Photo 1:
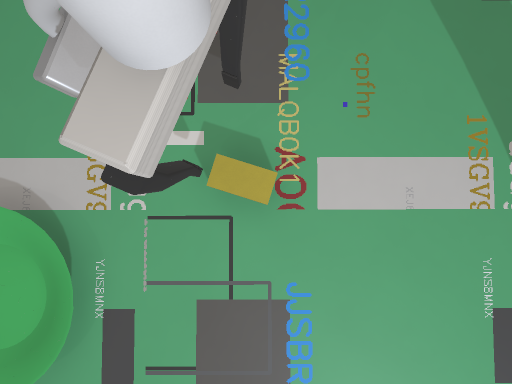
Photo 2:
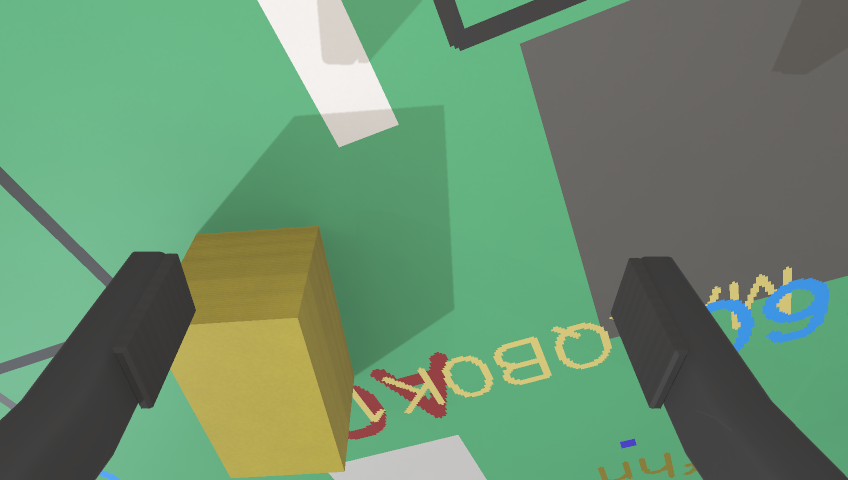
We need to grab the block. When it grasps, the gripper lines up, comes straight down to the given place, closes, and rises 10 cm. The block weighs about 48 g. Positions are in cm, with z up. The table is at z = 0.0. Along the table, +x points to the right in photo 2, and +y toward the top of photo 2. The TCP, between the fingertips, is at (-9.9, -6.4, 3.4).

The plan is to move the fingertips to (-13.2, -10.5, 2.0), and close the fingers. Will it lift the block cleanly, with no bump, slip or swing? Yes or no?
Yes

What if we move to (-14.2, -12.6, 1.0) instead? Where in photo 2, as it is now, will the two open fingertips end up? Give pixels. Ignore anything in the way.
(120, 392) and (396, 393)

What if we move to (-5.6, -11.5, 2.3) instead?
(425, 400) and (728, 400)
